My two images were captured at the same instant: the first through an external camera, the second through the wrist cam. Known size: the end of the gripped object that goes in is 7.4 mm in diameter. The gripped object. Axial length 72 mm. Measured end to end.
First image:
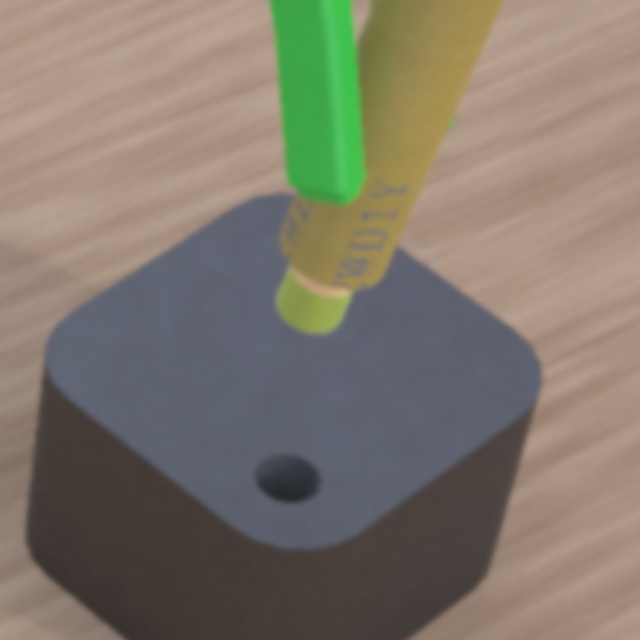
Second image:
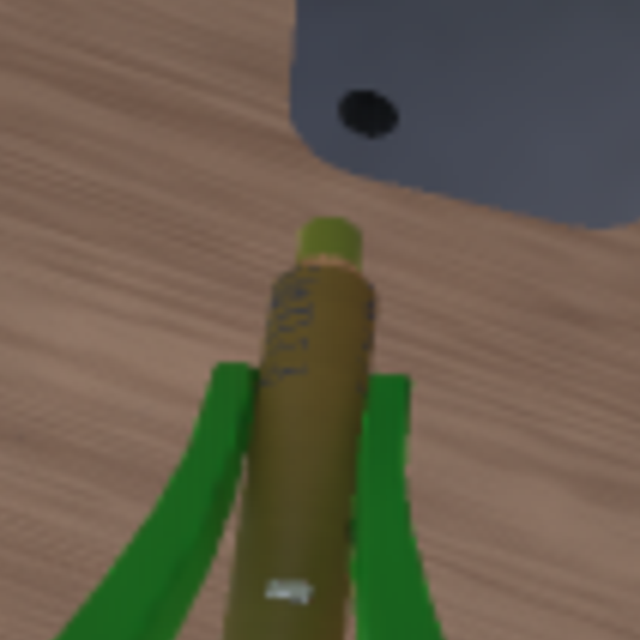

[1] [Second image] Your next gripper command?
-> Swing the gripped object's rear end 9° left and 4° towards the camera, pivoting on its leading end. Move the gripped object 0.6 mm left and 2.6 mm away from the camera. Then slide it straight in.
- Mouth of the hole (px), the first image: (288, 478)
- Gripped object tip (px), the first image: (307, 311)
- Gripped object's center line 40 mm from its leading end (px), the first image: (431, 17)
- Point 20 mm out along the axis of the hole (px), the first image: (313, 353)
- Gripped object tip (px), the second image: (331, 236)
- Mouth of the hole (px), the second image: (367, 114)
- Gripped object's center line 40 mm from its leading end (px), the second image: (294, 546)
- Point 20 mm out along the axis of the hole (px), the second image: (330, 225)
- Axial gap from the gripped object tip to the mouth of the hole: 23.9 mm
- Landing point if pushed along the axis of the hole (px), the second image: (377, 100)
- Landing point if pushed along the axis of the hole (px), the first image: (277, 462)

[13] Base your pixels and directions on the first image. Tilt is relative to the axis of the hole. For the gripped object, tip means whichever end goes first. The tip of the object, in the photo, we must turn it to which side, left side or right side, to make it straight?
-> right

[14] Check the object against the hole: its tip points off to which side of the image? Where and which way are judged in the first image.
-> Left
